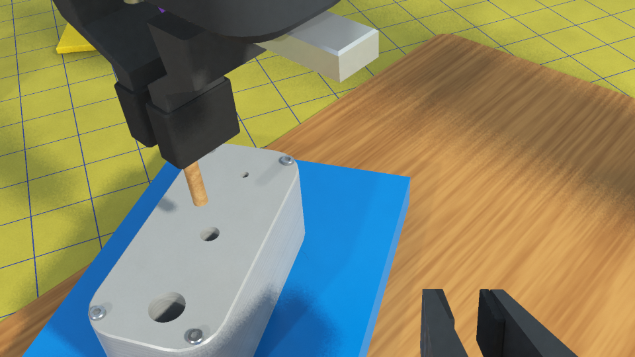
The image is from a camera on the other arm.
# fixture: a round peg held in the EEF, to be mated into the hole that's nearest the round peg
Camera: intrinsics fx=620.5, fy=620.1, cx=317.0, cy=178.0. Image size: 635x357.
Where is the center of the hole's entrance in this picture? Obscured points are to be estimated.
(209, 233)
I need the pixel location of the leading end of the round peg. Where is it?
(200, 201)
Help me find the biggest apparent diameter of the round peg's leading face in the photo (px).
15
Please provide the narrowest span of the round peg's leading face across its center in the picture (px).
9
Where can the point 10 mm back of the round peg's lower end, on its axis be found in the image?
(193, 176)
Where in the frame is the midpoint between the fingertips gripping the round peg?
(185, 134)
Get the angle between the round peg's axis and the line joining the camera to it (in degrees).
50
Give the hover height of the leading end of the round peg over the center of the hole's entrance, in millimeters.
13.2
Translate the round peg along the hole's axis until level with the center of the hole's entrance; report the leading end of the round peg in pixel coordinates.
(208, 232)
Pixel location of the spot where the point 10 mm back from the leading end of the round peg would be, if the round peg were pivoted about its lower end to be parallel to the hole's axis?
(194, 176)
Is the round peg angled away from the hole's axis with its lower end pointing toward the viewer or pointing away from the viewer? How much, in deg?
2° toward
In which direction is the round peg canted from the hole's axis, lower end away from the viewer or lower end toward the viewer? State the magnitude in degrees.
2° toward
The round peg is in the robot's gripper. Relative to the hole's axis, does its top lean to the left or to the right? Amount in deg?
2° left
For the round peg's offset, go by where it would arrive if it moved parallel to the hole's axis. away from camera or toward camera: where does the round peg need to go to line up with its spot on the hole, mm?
toward camera, 0.9 mm
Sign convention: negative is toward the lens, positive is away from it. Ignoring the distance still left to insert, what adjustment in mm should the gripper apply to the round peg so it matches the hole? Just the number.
-0.9
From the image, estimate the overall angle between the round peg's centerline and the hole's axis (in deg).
2
